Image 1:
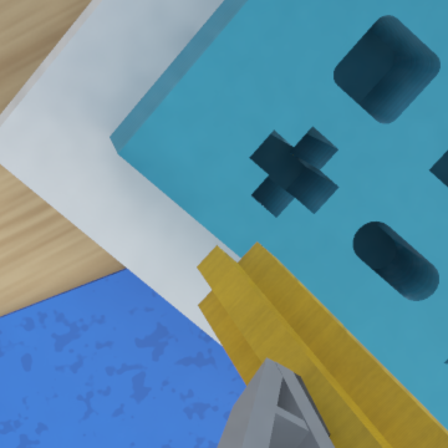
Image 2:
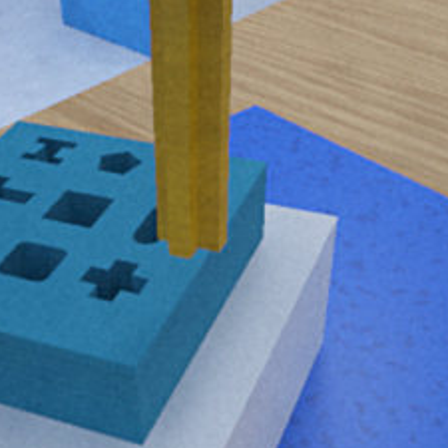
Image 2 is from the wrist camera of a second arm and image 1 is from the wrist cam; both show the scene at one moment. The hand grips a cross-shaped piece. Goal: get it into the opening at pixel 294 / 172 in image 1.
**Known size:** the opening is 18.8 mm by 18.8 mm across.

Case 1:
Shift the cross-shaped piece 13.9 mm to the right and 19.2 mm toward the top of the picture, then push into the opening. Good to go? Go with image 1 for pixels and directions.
Not yet. Tilt the cross-shaped piece's back end 2° to the left, pivoting on its leading end. Then make that move, and slide it straight in.
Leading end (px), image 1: (237,282)
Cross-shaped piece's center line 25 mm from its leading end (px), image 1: (268,322)
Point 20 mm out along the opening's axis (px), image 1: (318,188)
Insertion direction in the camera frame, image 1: [0.02, -0.29, 0.96]
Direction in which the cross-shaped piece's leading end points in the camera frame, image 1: [-0.03, -0.32, 0.95]
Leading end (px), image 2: (192,240)
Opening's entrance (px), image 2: (114,279)
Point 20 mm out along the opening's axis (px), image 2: (108,220)
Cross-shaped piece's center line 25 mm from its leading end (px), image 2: (191,151)
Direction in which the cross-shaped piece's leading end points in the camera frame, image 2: [0.04, 0.75, 0.66]
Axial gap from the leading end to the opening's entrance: 18.0 mm
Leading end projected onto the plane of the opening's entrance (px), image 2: (193,294)
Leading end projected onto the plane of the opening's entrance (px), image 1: (222,261)

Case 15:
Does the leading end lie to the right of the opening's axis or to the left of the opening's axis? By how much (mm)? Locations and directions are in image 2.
22.0 mm right

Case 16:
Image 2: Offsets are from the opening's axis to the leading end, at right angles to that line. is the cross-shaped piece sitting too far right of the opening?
yes
